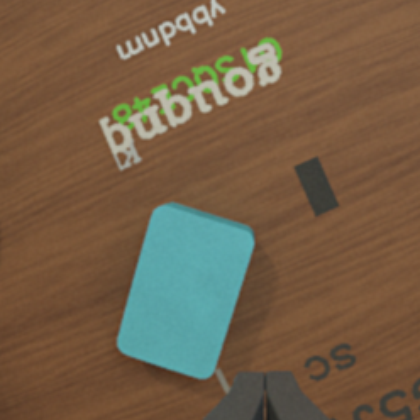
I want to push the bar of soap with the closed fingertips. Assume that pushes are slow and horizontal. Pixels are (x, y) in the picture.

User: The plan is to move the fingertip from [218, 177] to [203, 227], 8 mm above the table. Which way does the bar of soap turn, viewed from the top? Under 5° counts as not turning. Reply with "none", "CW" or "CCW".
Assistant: none
